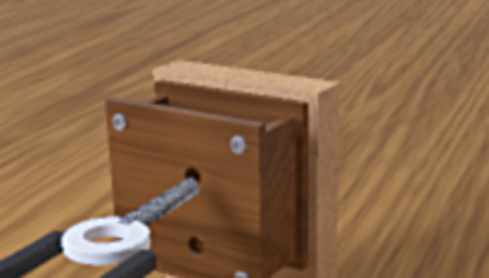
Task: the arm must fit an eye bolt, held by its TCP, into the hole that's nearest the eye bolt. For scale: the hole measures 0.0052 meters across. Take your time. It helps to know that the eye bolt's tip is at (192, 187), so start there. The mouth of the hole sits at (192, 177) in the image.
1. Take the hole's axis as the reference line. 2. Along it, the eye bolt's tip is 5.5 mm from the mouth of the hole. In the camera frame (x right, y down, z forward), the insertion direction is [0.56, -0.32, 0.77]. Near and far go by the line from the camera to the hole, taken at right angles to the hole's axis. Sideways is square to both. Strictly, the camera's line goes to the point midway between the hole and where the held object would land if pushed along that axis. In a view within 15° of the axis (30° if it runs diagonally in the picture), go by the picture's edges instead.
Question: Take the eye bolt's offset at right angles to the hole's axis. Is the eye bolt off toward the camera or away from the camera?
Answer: toward the camera
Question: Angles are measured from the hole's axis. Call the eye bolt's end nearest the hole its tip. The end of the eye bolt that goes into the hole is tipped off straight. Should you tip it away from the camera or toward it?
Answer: toward
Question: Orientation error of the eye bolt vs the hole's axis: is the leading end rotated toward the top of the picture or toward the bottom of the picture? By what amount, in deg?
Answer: 2 degrees up
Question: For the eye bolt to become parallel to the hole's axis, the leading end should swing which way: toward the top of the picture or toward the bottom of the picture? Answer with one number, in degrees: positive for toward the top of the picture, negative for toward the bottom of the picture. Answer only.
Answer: -2
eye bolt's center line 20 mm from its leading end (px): (149, 213)
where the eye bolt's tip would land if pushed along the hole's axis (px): (204, 180)
